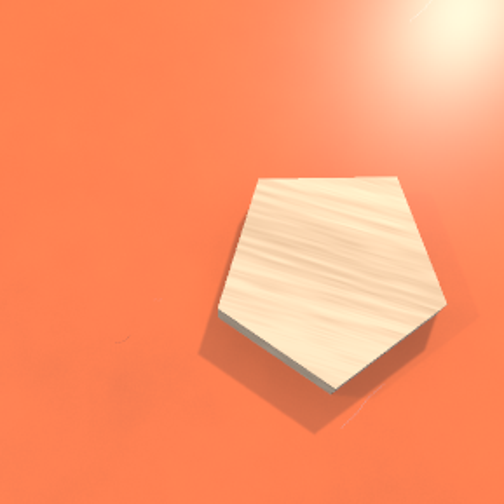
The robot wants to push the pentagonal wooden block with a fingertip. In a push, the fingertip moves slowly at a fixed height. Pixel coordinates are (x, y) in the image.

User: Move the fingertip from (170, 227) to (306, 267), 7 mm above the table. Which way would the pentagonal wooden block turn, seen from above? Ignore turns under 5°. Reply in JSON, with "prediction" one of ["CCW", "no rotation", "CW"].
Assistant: {"prediction": "no rotation"}

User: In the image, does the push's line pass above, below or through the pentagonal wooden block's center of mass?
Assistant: Through it
